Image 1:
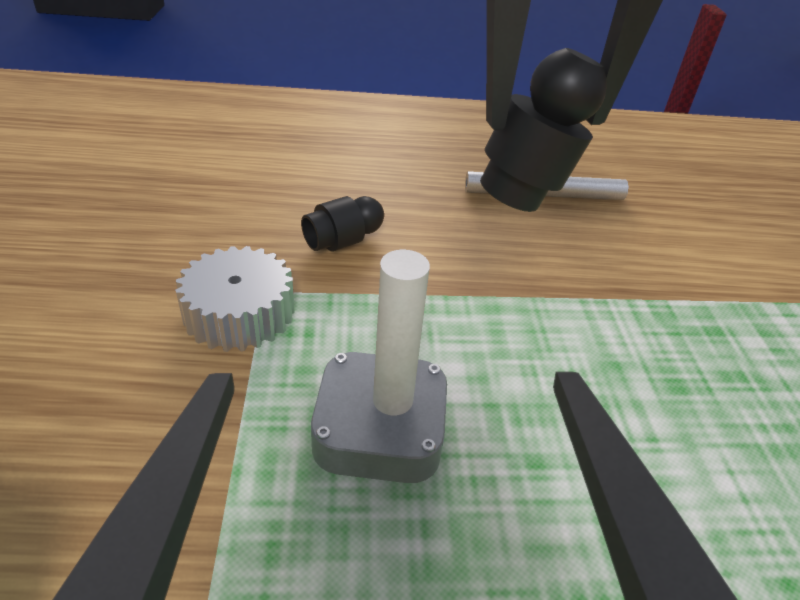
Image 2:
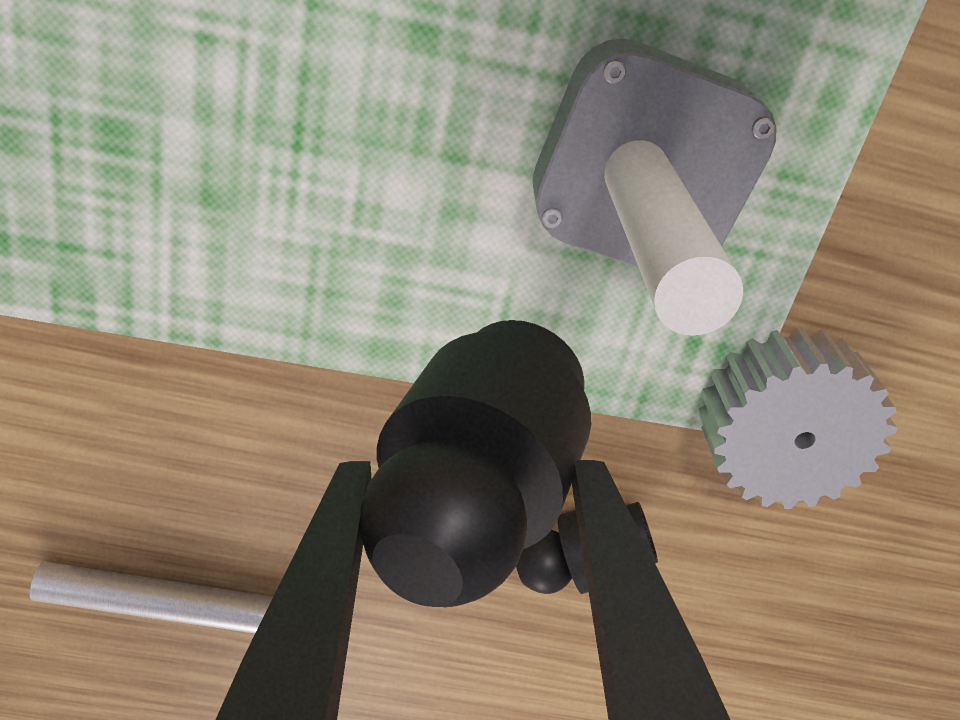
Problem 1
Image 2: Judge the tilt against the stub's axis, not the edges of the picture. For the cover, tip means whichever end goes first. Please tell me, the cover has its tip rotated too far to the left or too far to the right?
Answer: Too far to the right.

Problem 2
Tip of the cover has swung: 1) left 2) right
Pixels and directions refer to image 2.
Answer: 2

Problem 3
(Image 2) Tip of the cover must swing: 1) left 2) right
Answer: 1

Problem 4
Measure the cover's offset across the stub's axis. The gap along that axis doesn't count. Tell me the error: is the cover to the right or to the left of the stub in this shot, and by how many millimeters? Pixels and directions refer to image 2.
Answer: To the left, 30.0 millimeters
